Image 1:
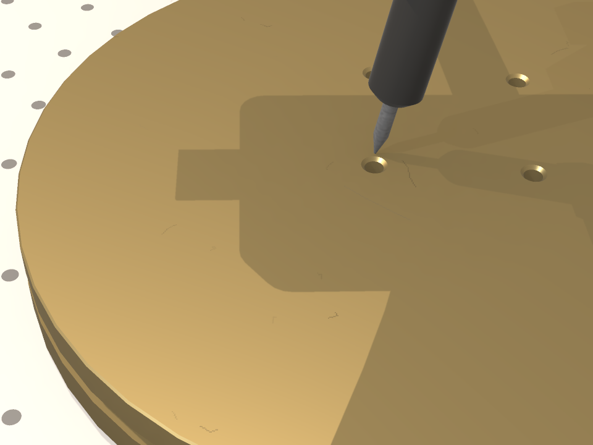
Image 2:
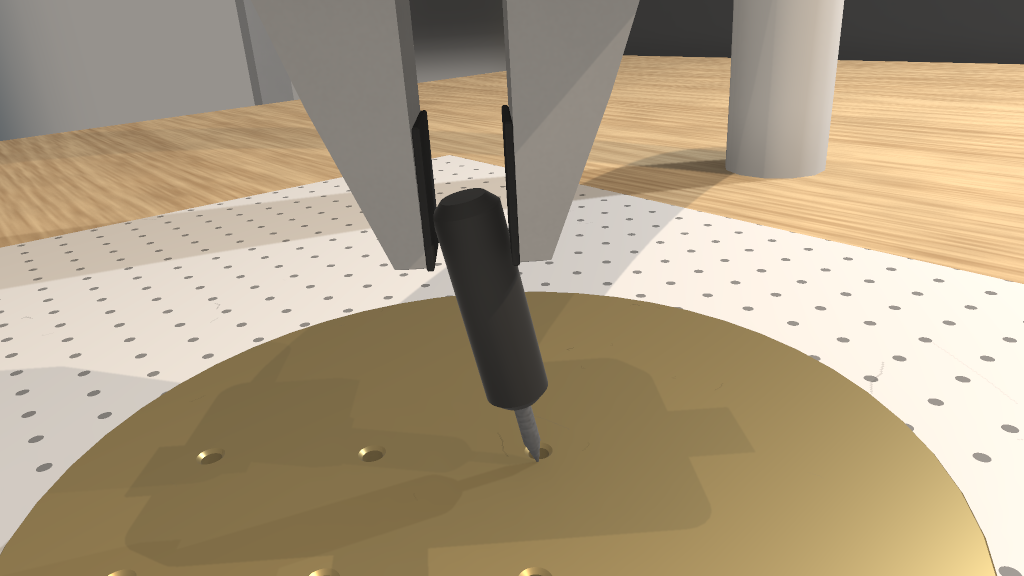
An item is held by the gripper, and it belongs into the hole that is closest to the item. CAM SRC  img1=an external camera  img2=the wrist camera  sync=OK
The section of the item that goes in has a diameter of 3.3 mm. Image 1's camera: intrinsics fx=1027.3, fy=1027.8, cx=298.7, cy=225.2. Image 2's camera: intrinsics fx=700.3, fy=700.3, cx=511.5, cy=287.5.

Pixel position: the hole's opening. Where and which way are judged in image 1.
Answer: (374, 164)

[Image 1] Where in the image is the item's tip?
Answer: (374, 153)

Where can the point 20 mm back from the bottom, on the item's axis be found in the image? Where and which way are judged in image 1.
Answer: (400, 76)

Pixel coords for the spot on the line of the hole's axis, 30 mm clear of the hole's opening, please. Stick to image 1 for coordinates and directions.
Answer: (385, 44)

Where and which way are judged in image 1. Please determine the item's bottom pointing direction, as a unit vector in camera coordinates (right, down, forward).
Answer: [-0.21, 0.73, 0.65]

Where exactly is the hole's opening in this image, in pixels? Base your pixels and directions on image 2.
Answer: (538, 450)

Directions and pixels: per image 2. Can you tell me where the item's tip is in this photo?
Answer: (537, 461)

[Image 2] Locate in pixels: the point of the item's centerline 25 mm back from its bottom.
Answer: (506, 351)

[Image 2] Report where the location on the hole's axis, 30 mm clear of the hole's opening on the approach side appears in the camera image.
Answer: (531, 313)

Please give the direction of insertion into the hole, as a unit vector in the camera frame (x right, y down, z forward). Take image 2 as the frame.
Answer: [0.06, 0.92, 0.38]

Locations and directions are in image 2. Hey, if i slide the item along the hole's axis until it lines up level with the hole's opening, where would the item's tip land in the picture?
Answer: (537, 462)

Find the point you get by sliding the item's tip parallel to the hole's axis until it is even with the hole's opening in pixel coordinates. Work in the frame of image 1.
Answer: (374, 153)

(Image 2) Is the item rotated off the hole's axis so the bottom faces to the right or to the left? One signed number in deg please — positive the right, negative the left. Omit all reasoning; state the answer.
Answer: 11

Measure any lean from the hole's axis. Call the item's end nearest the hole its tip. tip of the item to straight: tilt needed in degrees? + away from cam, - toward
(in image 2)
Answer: -2°

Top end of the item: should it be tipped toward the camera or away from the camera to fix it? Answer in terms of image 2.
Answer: away

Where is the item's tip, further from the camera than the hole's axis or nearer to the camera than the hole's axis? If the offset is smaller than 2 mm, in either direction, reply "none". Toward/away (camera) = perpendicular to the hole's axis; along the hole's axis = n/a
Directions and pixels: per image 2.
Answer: Nearer

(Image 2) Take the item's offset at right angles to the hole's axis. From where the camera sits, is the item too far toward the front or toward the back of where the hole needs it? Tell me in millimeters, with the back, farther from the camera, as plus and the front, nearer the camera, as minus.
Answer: -4 mm

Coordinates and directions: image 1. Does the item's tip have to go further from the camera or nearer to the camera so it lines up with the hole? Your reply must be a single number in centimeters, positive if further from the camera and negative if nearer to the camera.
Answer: -0.4

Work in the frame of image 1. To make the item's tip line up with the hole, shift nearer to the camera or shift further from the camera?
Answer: Nearer
